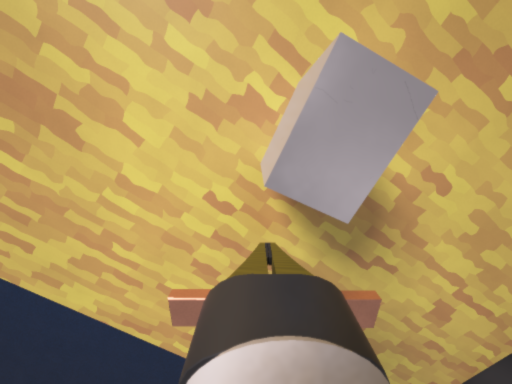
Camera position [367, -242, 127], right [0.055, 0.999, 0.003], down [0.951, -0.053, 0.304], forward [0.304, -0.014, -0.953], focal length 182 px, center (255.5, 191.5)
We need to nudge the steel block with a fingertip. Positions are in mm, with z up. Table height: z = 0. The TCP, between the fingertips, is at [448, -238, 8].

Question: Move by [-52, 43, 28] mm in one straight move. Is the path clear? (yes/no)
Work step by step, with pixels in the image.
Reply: Path of the gripper's tip: [267, 246] to [348, 188]
Height above the table: 8 mm to 36 mm
After 50 mm, a finger hits the steel block at [348, 223].
Answer: no

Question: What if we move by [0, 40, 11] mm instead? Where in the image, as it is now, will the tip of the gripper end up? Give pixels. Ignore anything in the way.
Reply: [325, 252]

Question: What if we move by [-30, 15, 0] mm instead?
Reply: [287, 208]

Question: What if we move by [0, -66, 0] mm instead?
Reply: [180, 250]
